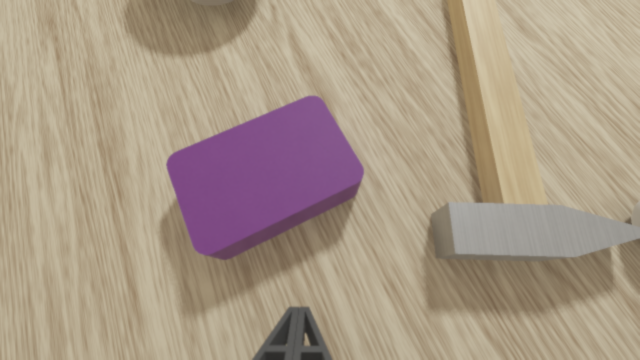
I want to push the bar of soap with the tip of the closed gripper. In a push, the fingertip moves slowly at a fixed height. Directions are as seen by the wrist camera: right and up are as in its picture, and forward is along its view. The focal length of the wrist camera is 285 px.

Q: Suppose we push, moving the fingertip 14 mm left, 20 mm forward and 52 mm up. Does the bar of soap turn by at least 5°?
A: No

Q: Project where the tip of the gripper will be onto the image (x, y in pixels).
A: (273, 190)

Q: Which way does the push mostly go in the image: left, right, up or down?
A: up

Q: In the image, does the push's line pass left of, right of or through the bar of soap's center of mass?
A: Through it

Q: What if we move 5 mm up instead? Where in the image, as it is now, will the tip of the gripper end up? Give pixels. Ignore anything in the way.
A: (299, 304)
